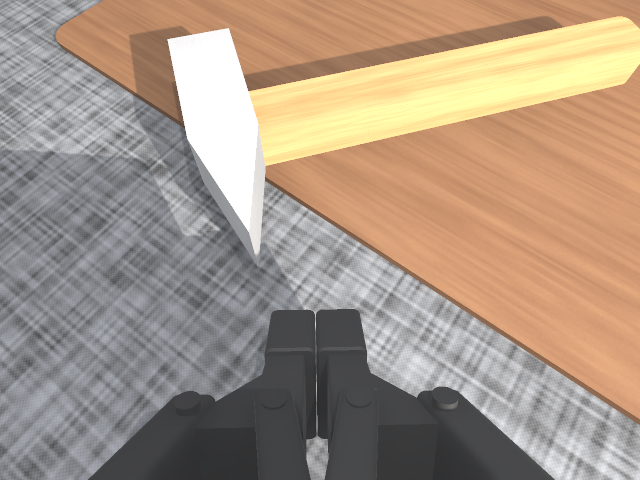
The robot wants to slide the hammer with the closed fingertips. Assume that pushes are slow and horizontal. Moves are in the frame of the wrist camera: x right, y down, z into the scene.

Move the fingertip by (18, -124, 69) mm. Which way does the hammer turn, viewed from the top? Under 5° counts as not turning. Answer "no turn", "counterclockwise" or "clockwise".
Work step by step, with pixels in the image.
The push goes from (315, 352) to (360, 9).
In the image, it goes mostly up.
The center of mass is at (247, 120).
The push's line passes right of the center of mass.
Pushing up, right of the center of mass, turns it counterclockwise.
Answer: counterclockwise

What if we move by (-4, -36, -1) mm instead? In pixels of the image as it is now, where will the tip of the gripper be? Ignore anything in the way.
(299, 212)
